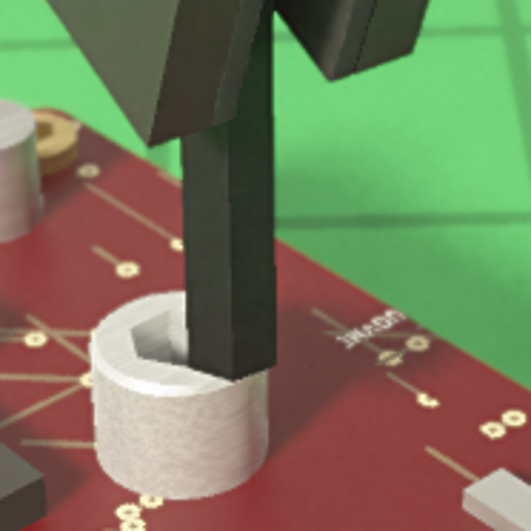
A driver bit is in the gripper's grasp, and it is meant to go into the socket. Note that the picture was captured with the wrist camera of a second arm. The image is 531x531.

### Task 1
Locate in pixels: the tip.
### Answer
(231, 356)
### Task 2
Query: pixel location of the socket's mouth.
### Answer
(177, 337)
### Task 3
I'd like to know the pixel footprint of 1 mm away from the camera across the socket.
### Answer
10.6
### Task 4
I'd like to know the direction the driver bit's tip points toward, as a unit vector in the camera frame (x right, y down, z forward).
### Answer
[0.07, 0.82, 0.57]
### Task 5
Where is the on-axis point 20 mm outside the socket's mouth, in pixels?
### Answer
(165, 8)
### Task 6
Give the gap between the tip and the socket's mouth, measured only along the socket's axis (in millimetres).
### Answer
2 mm
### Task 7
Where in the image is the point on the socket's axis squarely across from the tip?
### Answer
(176, 305)
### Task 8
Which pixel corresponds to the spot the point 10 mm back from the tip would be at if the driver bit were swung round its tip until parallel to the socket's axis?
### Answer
(228, 193)
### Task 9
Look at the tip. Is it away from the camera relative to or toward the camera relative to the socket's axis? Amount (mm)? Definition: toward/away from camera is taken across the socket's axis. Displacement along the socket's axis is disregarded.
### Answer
Toward, 5 mm
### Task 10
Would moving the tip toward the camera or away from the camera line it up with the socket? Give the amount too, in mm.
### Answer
Away, 5 mm
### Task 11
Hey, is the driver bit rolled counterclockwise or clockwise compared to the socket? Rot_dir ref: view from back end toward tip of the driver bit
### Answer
Clockwise
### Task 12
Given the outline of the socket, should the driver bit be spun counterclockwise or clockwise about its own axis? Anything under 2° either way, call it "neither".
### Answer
Counterclockwise
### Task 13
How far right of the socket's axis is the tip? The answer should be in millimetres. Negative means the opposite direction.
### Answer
+3
